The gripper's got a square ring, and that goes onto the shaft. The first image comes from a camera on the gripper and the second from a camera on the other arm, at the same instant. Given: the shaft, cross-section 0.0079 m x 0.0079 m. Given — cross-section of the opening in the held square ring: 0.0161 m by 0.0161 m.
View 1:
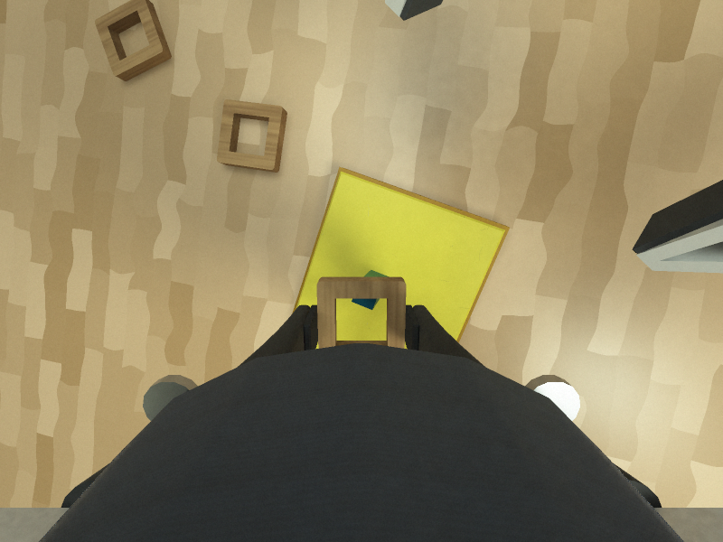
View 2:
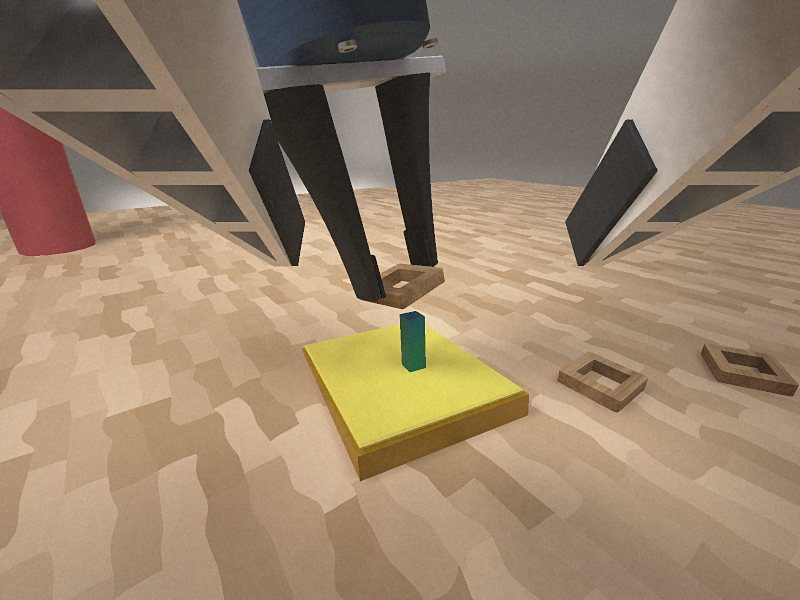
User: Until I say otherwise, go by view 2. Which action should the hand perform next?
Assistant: Swing the square ring's rear end 10° right and 6° to the far side, pivoting on its leading end. Turn it 19° clockwise, as seen from its rear end. Shift the square ring 3.7 mm right. Then push it straight on.
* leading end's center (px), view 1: (361, 316)
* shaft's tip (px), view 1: (365, 295)
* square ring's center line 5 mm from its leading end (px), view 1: (361, 322)
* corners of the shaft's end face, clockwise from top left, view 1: (358, 281), (380, 289), (372, 310), (351, 301)
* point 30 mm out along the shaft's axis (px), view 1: (344, 321)
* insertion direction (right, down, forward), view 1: [0.20, -0.16, 0.97]
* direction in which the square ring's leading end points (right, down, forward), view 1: [0.00, -0.23, 0.97]
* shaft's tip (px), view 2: (412, 315)
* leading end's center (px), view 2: (402, 290)
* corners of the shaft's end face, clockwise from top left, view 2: (399, 314), (415, 310), (424, 316), (407, 320)
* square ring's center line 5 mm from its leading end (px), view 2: (399, 279)
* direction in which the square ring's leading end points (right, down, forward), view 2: [0.22, 0.89, 0.40]
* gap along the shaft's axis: 10.1 mm
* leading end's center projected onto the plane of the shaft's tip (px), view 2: (403, 313)
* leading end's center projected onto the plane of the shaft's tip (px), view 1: (367, 308)

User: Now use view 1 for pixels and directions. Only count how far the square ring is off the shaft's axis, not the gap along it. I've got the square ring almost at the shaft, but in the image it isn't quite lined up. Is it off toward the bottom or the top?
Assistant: bottom
